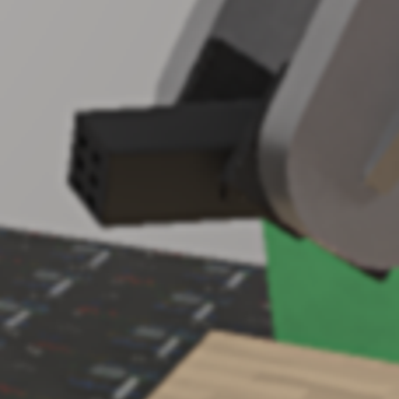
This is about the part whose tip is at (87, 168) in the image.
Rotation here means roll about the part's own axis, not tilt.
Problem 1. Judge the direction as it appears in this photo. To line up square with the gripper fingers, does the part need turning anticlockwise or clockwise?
Anticlockwise
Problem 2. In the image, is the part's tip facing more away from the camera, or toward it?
Toward
